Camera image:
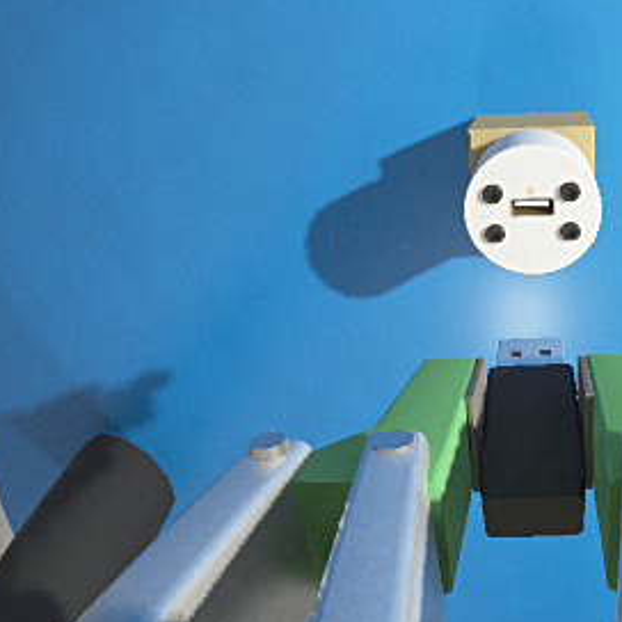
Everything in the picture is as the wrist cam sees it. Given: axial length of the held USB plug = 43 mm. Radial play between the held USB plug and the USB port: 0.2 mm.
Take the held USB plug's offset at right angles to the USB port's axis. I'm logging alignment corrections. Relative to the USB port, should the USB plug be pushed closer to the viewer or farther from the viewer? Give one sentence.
It should be pushed closer to the viewer.

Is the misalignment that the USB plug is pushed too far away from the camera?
Yes

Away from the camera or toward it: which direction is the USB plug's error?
Away from the camera.
